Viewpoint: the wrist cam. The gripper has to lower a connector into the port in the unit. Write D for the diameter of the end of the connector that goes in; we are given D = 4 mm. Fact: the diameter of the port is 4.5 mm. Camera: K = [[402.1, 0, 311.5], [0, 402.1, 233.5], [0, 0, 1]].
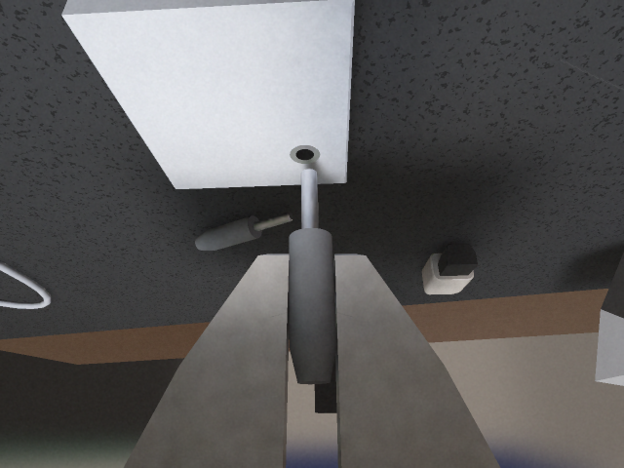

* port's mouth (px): [304, 154]
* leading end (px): [308, 171]
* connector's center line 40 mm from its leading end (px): [312, 335]
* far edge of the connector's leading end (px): [308, 174]
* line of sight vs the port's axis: 53°
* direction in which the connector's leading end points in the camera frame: [-0.02, -0.90, 0.44]
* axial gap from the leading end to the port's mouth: 0.0037 m
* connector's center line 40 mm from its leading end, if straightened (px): [310, 335]
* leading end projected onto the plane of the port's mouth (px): [308, 159]
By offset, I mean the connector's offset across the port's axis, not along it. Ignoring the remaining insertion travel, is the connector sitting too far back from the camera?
Yes.
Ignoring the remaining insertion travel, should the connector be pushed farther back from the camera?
No.
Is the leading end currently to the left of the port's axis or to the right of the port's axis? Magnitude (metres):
right, 0.0010 m
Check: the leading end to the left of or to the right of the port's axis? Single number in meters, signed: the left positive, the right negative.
-0.0010
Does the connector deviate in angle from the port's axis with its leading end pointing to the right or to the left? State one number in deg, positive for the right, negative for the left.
-1
